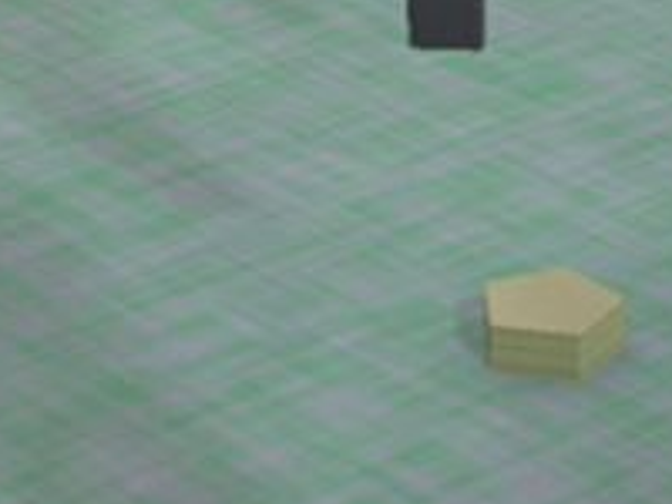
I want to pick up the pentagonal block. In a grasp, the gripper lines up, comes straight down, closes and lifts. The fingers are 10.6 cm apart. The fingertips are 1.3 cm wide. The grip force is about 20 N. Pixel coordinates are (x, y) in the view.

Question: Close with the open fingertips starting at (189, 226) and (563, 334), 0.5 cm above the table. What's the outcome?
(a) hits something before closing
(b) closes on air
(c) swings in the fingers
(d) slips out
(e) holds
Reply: a
